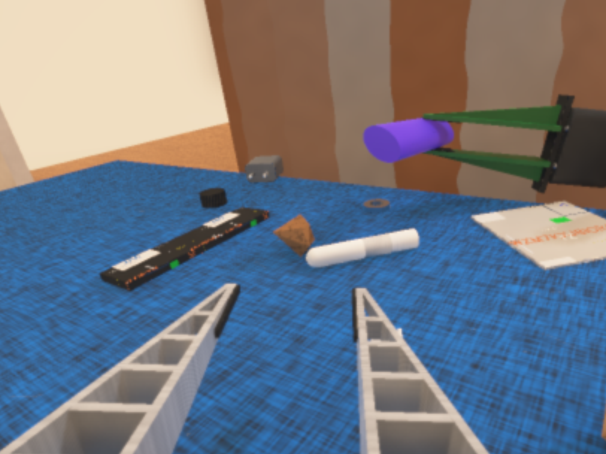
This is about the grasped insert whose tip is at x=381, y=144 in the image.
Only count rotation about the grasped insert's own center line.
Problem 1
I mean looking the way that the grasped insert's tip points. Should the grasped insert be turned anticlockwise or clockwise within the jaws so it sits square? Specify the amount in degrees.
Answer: Clockwise, 26°
